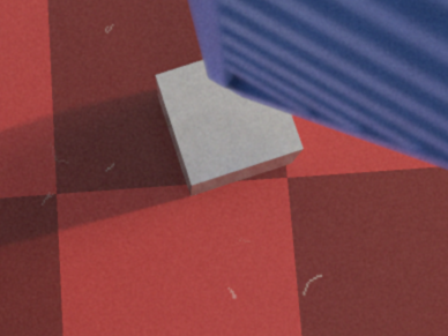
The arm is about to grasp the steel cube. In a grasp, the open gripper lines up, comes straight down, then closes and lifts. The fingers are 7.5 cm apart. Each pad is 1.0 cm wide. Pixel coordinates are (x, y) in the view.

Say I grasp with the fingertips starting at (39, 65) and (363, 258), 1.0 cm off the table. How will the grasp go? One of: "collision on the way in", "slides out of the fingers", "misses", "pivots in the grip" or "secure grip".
slides out of the fingers
